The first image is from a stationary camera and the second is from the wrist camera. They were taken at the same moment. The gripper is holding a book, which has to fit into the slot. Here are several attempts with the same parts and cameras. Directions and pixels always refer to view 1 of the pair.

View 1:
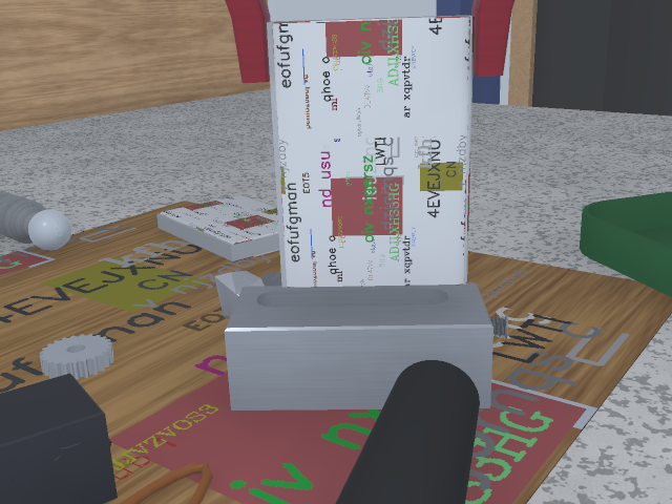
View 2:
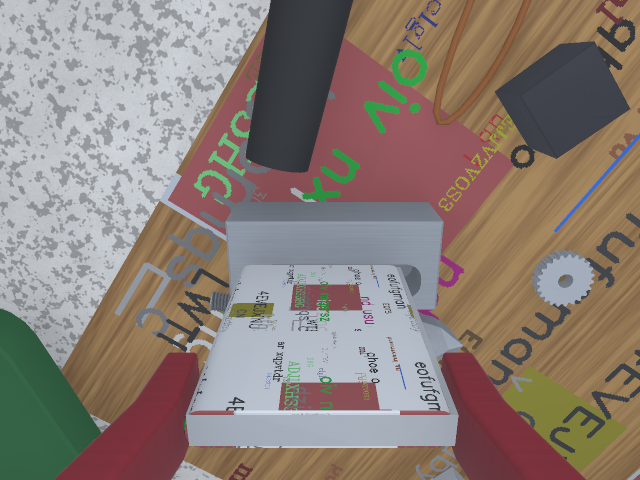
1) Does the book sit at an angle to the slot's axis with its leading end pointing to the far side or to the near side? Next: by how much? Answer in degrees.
0 degrees

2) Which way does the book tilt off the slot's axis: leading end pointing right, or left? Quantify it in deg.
0 degrees

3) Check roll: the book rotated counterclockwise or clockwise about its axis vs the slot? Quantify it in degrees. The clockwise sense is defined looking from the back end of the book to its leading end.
0 degrees

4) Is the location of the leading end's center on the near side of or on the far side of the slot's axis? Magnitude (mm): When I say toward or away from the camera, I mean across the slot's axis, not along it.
near side, 6.1 mm

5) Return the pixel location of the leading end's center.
(374, 281)

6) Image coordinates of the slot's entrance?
(352, 297)

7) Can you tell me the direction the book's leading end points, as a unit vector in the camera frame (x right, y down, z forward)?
[0.03, 0.94, 0.33]

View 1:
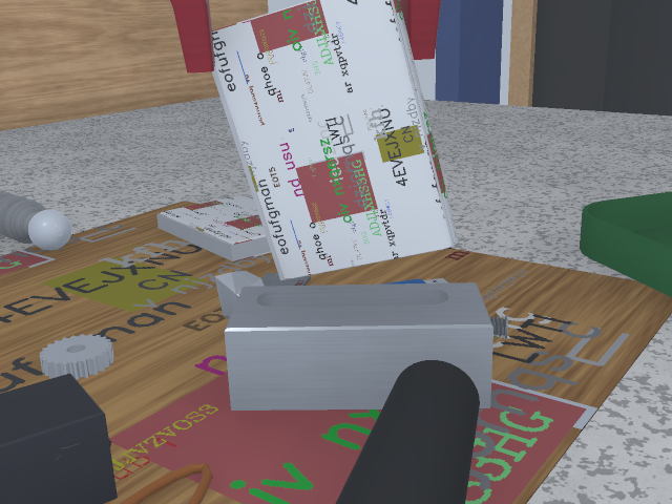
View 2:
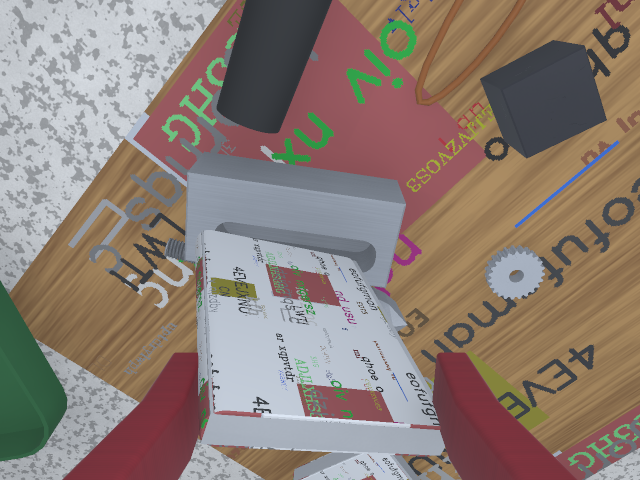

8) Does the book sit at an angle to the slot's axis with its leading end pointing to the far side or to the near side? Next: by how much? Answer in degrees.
near side, 1 degree

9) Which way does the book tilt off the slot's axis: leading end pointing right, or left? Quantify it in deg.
right, 14 degrees

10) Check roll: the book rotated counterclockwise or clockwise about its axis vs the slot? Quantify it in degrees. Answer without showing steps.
clockwise, 11 degrees

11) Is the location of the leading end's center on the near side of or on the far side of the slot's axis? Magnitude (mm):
near side, 3.8 mm

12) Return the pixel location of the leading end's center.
(368, 259)

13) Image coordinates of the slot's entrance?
(352, 297)

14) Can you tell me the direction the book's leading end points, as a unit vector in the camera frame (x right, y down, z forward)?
[0.28, 0.91, 0.30]

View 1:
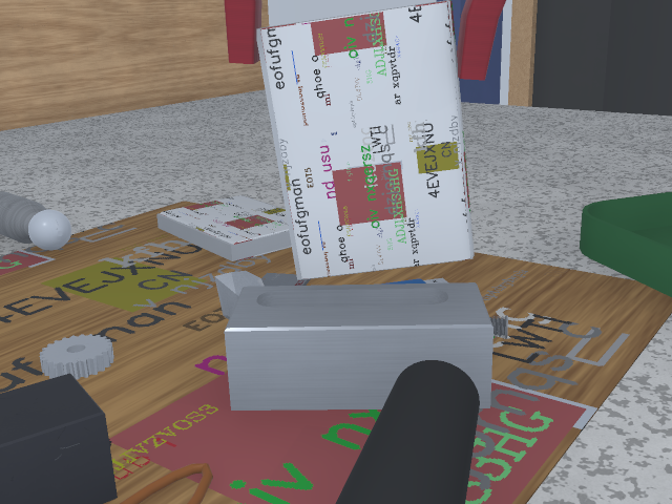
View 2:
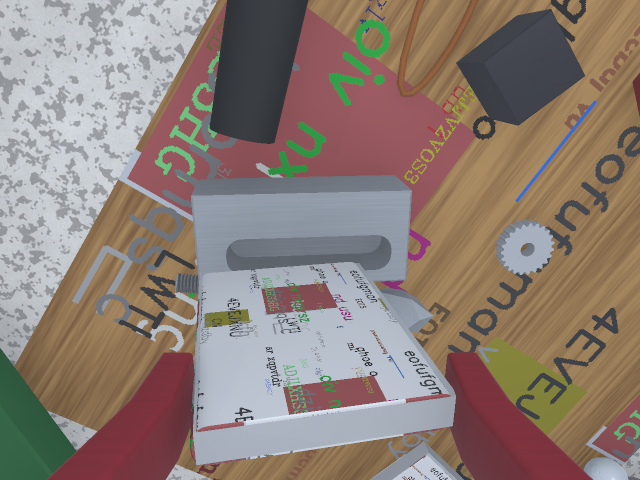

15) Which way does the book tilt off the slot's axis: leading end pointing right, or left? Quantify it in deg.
right, 6 degrees

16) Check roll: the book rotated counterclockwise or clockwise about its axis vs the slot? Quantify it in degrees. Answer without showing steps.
0 degrees

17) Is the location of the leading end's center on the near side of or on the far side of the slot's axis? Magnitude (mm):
far side, 6.4 mm

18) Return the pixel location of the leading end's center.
(385, 265)

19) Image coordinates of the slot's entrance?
(352, 297)

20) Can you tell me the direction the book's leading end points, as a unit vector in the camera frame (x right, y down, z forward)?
[0.14, 0.94, 0.32]

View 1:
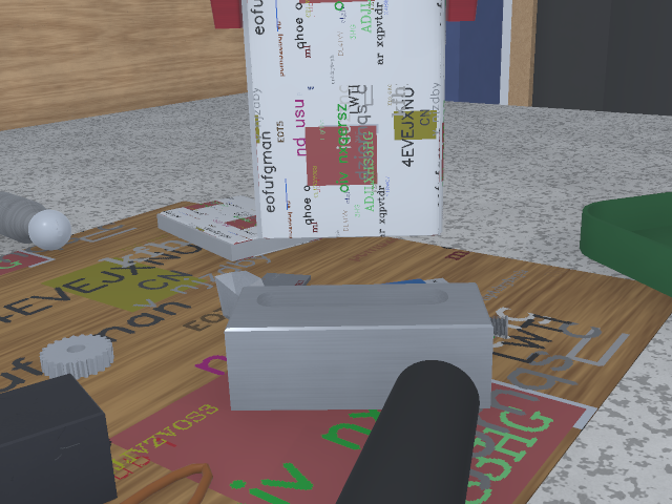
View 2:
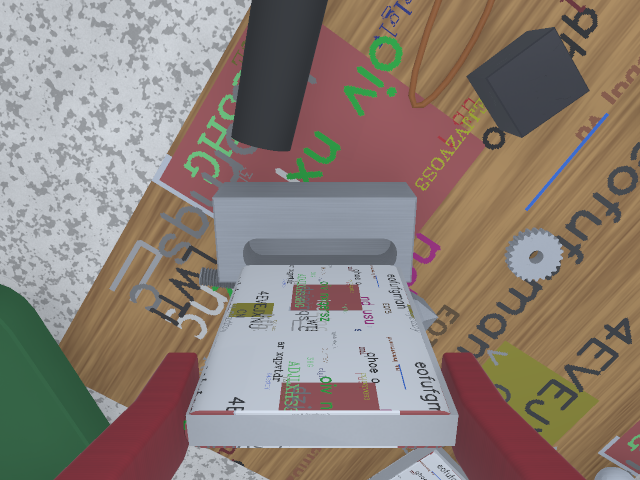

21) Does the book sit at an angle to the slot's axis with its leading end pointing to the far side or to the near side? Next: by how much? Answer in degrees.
0 degrees

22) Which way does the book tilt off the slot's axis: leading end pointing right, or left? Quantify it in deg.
0 degrees

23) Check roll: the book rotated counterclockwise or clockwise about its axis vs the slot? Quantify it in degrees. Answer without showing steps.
0 degrees

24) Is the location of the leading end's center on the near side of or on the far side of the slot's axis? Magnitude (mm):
0.0 mm

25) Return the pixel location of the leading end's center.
(350, 232)

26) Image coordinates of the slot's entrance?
(352, 297)

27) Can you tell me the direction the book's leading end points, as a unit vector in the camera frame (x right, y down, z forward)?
[0.03, 0.94, 0.33]

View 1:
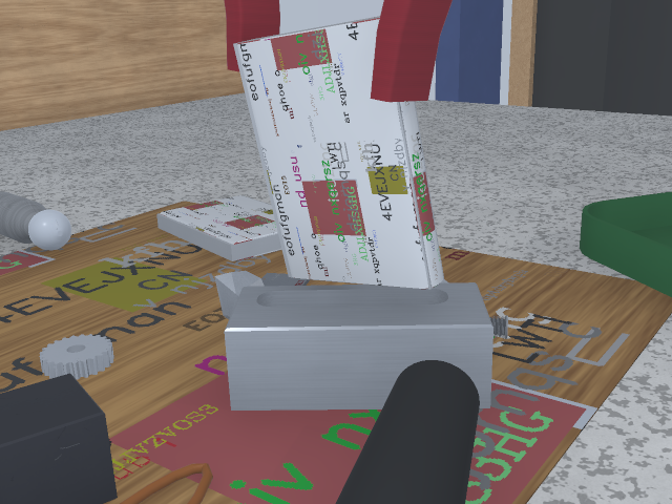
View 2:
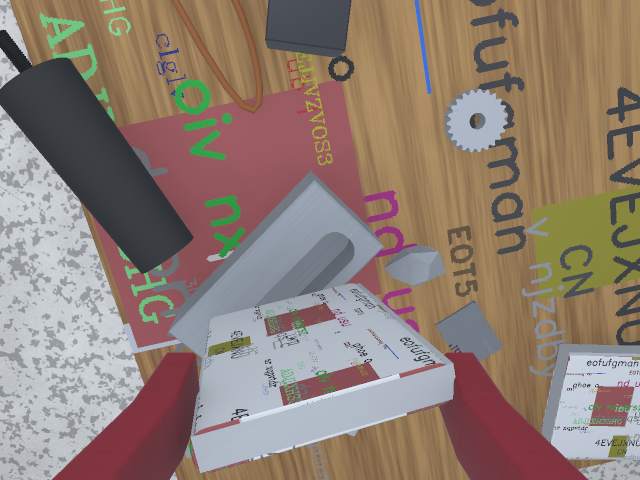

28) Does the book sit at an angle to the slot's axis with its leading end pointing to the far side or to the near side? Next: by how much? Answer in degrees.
0 degrees

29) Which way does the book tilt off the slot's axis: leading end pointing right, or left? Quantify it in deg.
right, 10 degrees

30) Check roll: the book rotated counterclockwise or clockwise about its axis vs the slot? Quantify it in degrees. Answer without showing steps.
clockwise, 35 degrees

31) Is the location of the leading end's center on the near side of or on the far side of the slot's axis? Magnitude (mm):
far side, 1.9 mm

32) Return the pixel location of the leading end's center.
(362, 277)

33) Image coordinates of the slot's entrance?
(352, 297)

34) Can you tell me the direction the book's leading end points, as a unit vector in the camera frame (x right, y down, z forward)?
[0.20, 0.92, 0.33]
